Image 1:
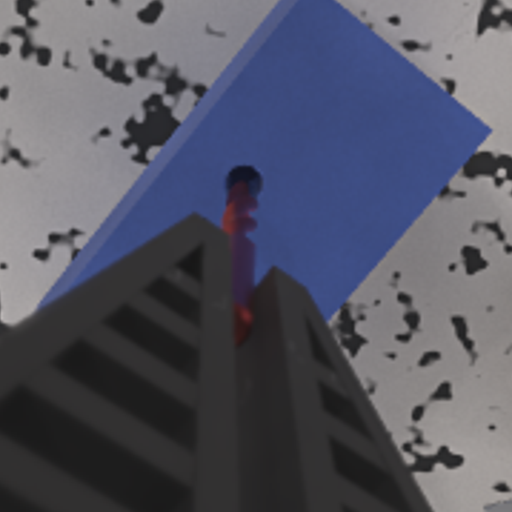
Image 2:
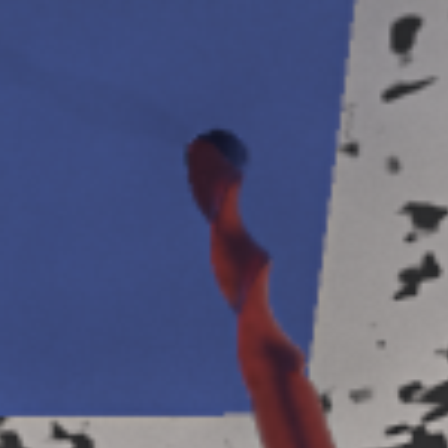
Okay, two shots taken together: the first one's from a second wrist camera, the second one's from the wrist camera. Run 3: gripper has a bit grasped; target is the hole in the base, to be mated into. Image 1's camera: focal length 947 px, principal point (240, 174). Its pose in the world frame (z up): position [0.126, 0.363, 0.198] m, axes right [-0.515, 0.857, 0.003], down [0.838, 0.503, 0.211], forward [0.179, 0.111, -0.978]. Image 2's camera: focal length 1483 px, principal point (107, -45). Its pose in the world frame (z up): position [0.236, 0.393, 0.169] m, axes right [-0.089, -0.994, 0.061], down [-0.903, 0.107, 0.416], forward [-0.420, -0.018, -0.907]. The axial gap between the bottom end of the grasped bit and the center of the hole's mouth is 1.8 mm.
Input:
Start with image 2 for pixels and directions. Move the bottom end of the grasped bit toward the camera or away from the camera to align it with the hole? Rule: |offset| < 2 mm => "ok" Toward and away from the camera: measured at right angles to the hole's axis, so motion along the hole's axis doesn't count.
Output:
ok
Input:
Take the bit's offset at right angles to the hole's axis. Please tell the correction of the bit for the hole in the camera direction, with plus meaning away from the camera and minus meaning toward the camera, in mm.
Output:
+2 mm
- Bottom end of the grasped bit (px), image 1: (243, 196)
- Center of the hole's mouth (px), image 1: (244, 184)
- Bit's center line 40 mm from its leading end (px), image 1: (234, 264)
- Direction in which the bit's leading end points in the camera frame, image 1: [0.03, -0.19, 0.98]
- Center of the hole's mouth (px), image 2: (215, 158)
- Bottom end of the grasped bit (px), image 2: (209, 156)
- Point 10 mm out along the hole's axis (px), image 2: (229, 216)
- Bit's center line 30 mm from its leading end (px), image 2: (271, 359)
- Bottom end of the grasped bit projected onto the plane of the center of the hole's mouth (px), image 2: (207, 146)
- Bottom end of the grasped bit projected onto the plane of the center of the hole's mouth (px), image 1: (243, 193)
